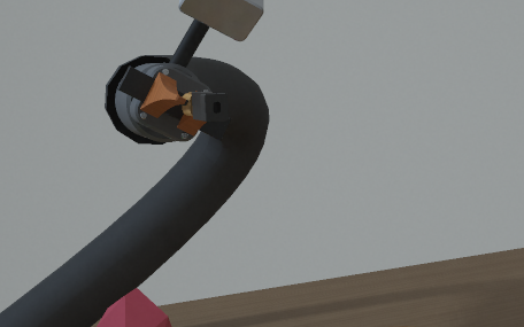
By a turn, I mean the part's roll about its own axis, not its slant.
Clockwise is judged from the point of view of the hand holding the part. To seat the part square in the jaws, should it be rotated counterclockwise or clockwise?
counterclockwise
